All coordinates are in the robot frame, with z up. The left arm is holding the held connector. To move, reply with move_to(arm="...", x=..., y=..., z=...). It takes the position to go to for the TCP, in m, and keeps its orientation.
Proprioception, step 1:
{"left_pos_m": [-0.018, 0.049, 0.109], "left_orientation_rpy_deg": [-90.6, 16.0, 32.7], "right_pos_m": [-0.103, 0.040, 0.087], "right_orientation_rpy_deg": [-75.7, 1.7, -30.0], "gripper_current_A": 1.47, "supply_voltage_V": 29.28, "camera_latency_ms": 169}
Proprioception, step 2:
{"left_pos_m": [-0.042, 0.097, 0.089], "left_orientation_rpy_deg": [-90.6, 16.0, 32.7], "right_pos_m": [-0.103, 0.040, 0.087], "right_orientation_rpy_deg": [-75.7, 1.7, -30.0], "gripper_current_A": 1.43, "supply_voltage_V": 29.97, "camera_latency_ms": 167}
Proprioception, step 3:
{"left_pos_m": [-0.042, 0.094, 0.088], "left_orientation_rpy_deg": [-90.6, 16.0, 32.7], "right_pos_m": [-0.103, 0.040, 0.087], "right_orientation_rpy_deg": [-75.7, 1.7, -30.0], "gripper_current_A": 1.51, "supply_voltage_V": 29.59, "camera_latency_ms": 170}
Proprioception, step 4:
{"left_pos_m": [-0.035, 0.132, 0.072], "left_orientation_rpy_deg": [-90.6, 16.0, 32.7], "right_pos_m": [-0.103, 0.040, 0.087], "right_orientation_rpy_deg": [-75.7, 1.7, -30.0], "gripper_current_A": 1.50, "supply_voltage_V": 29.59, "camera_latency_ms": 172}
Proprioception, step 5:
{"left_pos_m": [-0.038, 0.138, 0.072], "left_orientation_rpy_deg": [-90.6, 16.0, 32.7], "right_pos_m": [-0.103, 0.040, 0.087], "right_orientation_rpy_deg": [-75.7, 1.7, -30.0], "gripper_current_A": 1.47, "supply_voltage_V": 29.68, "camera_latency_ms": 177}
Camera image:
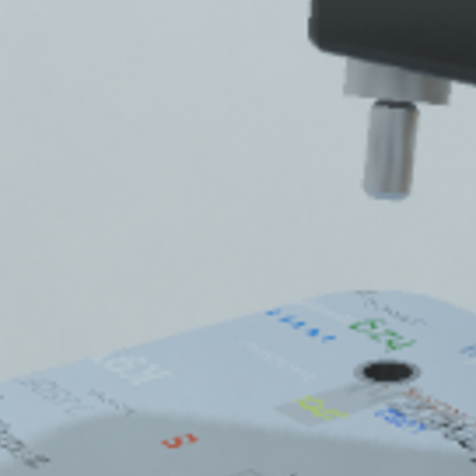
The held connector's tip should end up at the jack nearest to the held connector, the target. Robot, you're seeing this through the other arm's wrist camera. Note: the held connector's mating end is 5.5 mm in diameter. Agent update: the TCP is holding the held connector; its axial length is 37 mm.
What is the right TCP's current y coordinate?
0.040

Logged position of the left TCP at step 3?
[-0.042, 0.094, 0.088]

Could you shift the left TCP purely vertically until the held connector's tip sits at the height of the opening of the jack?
move_to(arm="left", x=-0.038, y=0.138, z=0.051)

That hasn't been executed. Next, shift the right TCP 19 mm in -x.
move_to(arm="right", x=-0.122, y=0.040, z=0.087)
